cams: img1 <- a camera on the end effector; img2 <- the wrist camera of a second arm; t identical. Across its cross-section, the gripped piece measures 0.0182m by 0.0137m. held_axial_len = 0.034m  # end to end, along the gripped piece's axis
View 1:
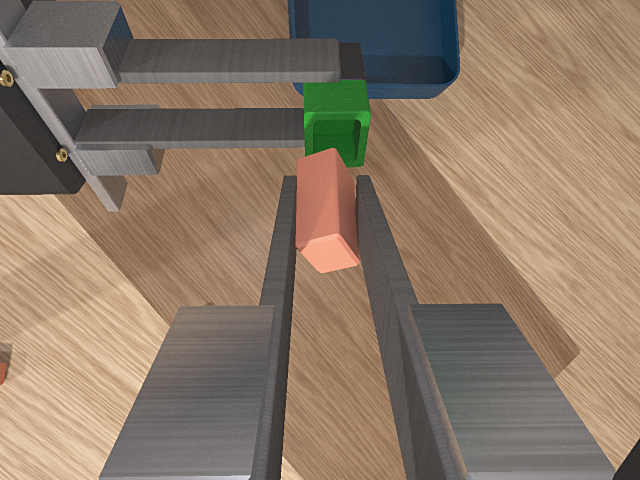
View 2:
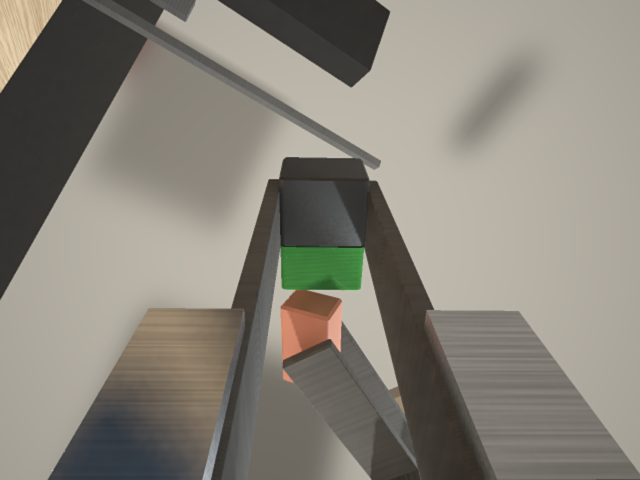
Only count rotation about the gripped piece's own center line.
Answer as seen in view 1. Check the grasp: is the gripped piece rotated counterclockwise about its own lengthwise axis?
yes
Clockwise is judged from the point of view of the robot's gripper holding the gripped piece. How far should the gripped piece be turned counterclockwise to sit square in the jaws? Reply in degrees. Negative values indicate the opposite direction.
-25
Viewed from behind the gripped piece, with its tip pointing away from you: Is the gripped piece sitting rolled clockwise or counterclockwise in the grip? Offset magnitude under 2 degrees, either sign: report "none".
counterclockwise
